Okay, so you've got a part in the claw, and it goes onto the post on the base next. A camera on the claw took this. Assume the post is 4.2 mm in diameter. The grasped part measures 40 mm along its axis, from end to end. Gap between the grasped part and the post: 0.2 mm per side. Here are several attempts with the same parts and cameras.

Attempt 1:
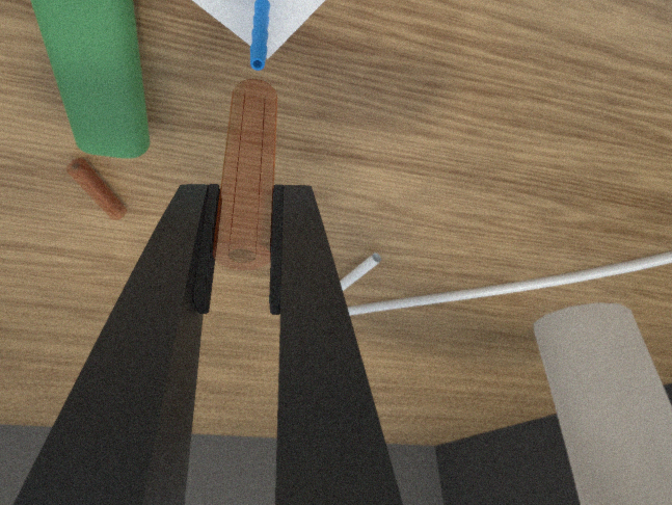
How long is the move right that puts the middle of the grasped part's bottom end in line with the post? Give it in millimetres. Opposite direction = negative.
0.0
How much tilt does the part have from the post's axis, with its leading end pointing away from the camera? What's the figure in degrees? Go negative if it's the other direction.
0
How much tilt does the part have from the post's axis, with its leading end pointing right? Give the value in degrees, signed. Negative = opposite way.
0
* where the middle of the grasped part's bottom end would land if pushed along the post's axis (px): (257, 64)
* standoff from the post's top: 11.4 mm

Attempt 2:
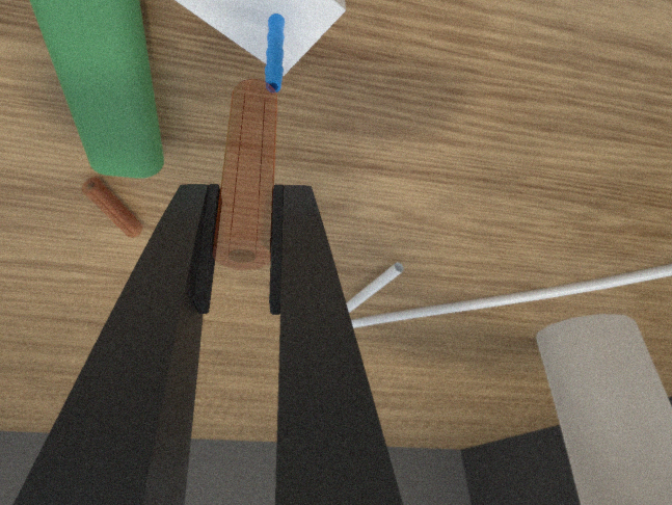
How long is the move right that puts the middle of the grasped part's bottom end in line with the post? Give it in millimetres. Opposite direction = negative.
3.8
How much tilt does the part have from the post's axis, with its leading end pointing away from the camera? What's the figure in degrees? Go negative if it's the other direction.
0
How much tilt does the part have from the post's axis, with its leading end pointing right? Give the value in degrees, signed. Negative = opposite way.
0
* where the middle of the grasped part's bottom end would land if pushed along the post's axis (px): (255, 91)
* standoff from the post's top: 1.9 mm

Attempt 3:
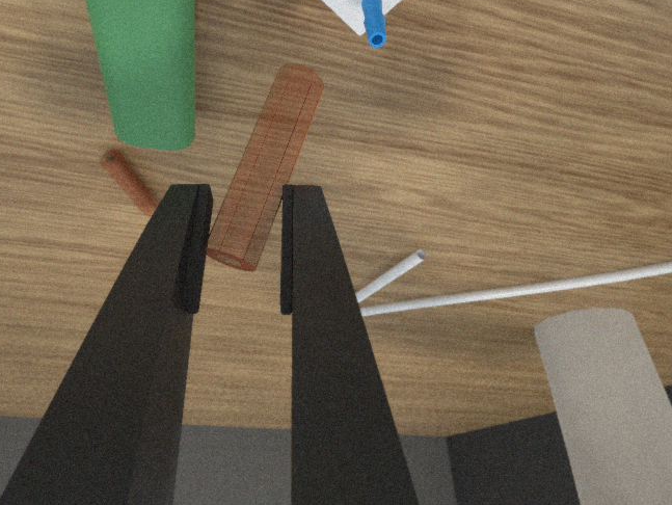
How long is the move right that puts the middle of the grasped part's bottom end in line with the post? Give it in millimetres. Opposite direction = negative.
15.4
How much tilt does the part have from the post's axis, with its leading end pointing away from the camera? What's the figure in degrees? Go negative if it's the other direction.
-9
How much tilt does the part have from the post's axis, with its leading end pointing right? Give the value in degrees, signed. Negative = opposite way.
20
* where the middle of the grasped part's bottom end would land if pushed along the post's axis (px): (300, 73)
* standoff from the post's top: 2.1 mm

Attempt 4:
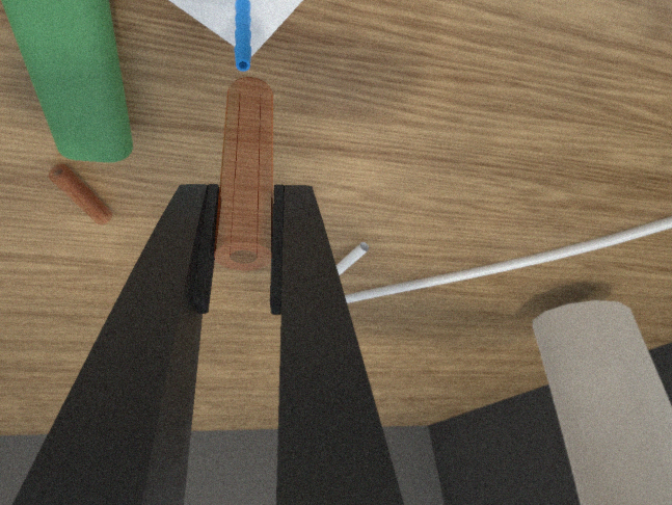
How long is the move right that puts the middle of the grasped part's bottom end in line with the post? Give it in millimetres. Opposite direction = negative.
-1.6
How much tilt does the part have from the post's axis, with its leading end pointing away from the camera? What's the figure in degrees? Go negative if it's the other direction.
0
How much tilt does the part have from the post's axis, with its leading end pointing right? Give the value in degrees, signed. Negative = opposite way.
2
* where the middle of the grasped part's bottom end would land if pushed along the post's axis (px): (249, 60)
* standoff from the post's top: 11.7 mm

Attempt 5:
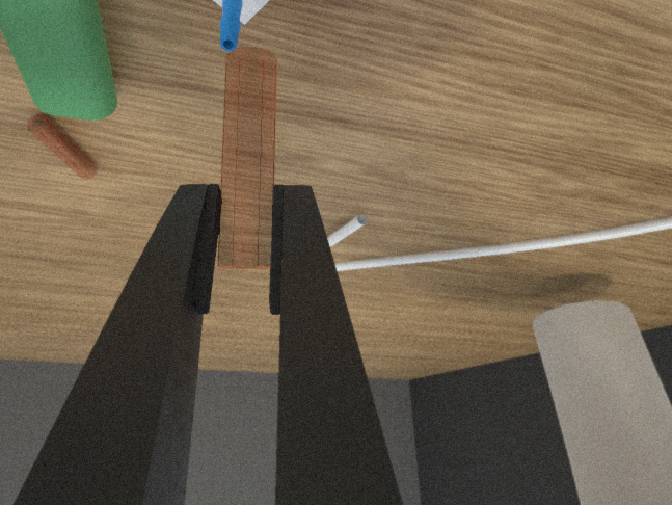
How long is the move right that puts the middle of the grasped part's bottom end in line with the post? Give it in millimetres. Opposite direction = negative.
-4.7
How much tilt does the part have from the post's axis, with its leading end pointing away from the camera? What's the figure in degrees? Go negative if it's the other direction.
-16
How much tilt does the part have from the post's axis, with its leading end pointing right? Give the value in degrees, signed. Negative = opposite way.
-2
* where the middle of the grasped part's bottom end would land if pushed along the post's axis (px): (252, 45)
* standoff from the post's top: 3.9 mm

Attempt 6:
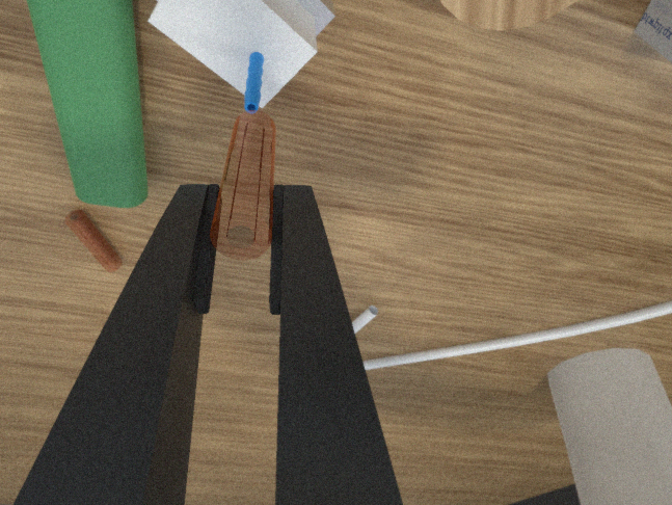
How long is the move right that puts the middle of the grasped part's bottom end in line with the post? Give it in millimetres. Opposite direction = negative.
-1.3
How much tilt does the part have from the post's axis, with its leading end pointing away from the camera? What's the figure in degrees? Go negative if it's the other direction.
10
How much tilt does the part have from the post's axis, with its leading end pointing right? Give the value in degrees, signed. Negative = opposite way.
1
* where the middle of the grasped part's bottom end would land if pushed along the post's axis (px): (256, 107)
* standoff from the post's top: 9.1 mm

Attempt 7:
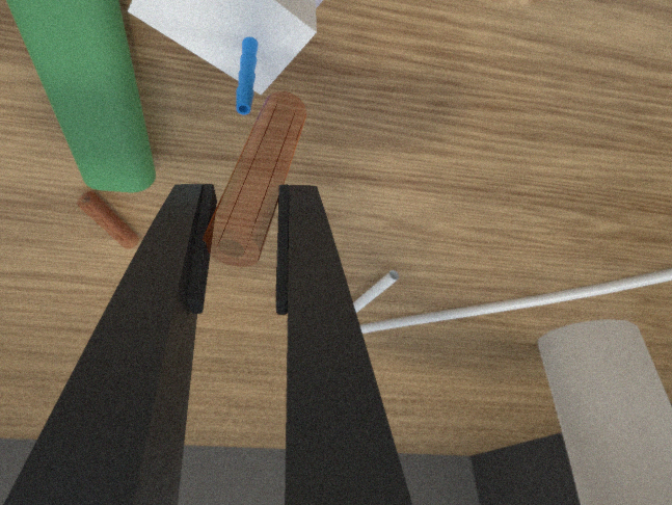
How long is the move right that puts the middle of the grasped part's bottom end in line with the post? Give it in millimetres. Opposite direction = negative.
-9.3
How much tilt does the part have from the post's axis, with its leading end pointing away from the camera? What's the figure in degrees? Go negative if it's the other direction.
5
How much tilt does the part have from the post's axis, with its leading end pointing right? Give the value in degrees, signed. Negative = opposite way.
12
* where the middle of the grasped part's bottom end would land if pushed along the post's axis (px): (285, 106)
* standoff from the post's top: 1.2 mm

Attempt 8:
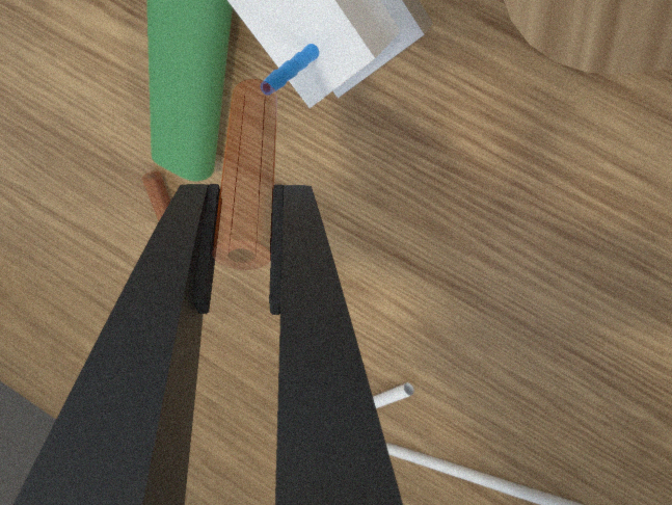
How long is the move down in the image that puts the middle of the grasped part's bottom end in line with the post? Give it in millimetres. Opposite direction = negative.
0.0
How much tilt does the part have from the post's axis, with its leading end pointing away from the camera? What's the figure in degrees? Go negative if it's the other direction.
10
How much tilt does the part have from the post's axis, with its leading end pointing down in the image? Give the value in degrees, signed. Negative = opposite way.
-28
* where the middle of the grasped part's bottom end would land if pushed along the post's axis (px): (266, 87)
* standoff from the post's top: 5.3 mm
